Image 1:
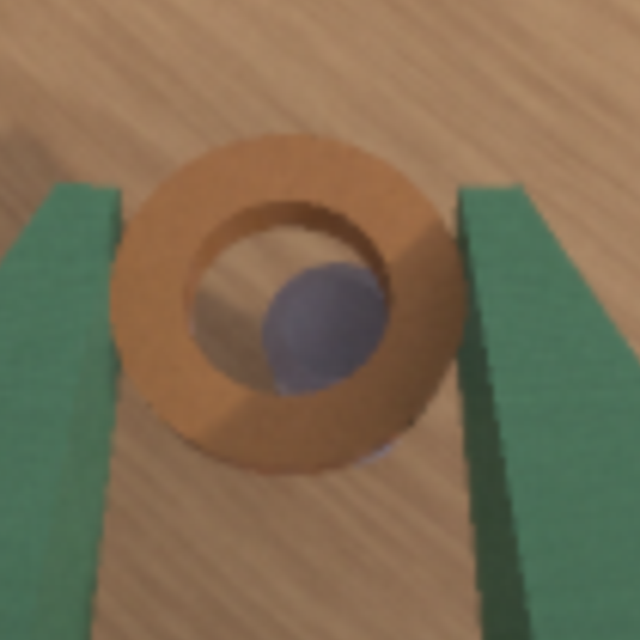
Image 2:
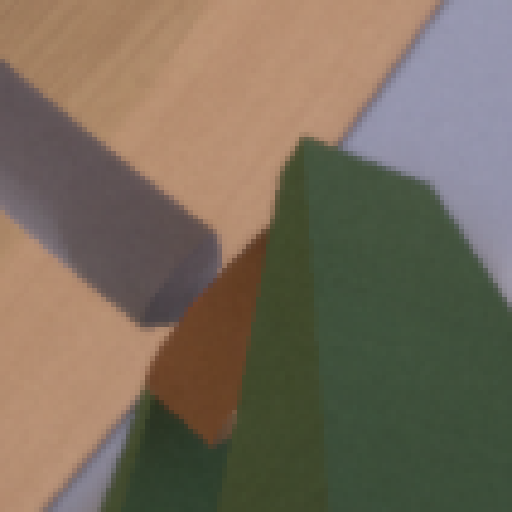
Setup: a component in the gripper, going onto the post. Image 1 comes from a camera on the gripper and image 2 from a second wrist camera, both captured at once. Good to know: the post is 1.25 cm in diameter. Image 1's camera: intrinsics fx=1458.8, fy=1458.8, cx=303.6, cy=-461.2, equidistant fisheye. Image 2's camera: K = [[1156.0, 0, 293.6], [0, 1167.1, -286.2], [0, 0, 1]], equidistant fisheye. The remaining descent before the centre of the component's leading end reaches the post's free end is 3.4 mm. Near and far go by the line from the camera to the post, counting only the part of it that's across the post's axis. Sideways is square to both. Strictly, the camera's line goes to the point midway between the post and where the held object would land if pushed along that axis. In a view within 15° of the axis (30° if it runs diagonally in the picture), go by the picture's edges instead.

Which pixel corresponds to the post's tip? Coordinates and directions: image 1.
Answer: (337, 327)
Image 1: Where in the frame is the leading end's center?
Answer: (288, 318)
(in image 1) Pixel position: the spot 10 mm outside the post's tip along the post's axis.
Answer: (333, 297)
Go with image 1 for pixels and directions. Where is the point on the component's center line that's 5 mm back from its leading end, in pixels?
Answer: (288, 306)
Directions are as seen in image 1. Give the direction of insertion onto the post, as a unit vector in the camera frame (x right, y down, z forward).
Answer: [0.05, 0.70, 0.71]
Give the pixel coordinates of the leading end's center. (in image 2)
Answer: (236, 288)
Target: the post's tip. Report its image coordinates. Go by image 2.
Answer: (195, 292)
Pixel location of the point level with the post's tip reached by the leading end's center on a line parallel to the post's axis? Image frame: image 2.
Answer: (209, 268)
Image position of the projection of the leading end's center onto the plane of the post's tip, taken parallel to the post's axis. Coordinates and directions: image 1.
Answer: (291, 327)
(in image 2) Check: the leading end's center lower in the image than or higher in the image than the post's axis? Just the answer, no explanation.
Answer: higher
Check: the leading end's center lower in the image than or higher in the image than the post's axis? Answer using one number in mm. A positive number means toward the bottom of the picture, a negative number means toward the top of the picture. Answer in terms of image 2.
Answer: -2.8
